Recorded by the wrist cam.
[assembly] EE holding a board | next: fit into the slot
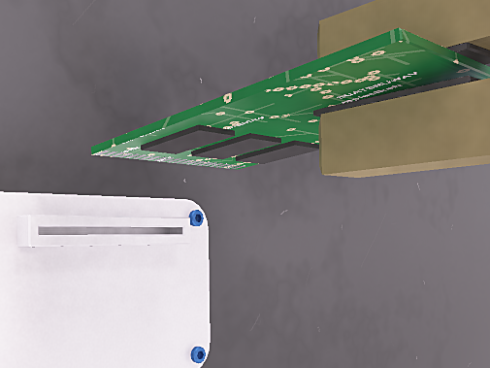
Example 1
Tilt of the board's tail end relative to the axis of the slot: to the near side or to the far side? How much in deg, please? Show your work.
Leading end at (170, 159)
50 mm back along its center line: (397, 90)
If it were straight, that would be at (389, 119)
The difference has a component of 12.1 px to the far side
At about 3.49 px/mm, that's 12.1 / 3.49 = 3.5 mm
Its tail end leans asin(3.5 / 50) = 4° that way, so its leading end points to the near side
=> 4 degrees to the far side
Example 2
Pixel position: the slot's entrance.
(117, 230)
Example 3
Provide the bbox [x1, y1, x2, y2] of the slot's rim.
[39, 226, 184, 234]
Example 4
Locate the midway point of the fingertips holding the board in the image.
(330, 103)
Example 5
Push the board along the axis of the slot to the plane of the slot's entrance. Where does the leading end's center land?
(113, 170)
